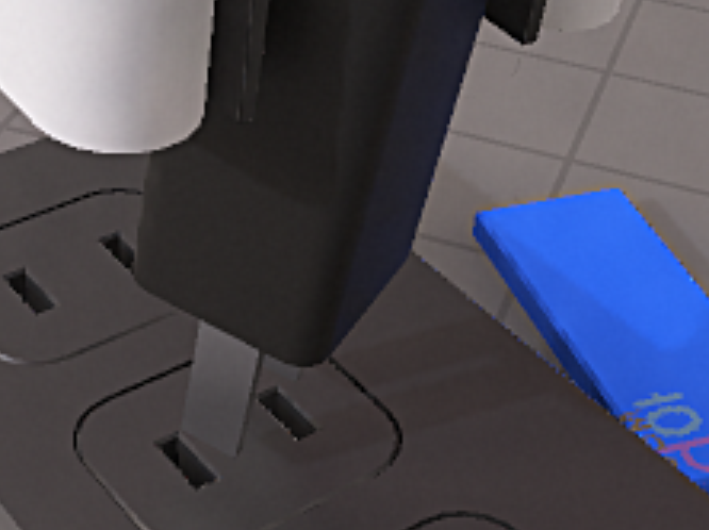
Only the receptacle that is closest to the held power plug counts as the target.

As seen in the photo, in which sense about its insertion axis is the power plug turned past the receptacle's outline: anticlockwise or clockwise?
anticlockwise
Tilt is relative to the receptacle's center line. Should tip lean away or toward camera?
toward
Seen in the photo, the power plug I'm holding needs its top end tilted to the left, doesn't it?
Yes
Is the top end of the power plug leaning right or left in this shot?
Right.
